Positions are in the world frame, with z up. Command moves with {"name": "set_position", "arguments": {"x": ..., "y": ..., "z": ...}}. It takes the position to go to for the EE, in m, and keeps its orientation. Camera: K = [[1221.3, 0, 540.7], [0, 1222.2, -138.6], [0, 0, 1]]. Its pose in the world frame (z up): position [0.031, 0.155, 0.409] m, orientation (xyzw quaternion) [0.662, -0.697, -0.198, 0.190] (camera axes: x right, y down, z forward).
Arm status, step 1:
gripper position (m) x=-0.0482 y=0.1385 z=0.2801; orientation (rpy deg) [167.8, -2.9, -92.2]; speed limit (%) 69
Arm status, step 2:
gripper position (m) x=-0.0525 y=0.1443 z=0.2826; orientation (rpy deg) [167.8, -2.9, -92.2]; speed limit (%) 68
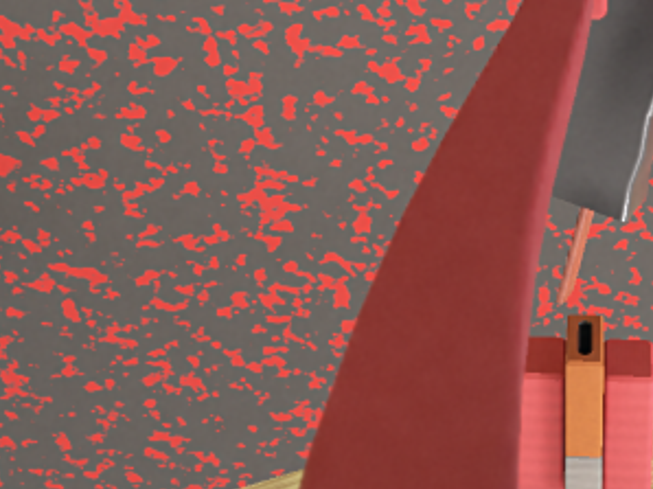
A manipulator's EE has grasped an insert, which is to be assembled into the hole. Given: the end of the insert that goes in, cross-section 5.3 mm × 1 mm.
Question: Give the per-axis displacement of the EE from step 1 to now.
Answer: x=-0.0043 y=0.0058 z=0.0025
